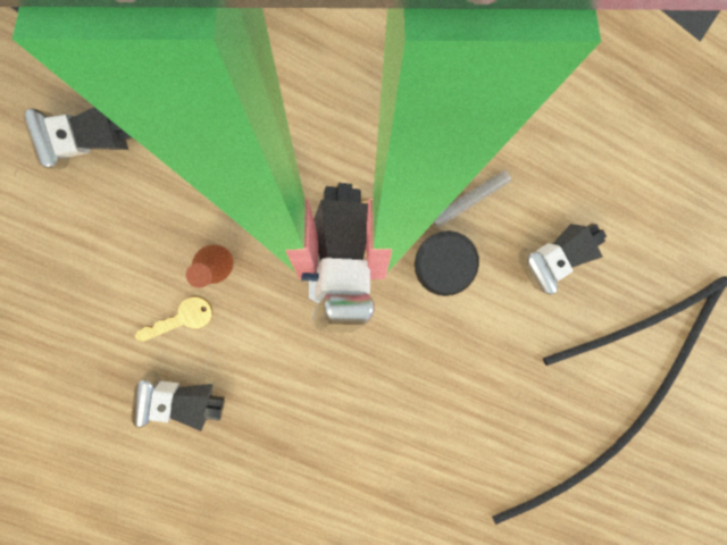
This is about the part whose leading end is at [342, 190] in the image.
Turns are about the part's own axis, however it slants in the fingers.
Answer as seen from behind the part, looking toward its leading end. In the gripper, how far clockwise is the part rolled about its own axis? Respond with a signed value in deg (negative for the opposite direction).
12

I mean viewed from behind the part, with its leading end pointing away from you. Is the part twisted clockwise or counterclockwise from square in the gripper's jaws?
Clockwise
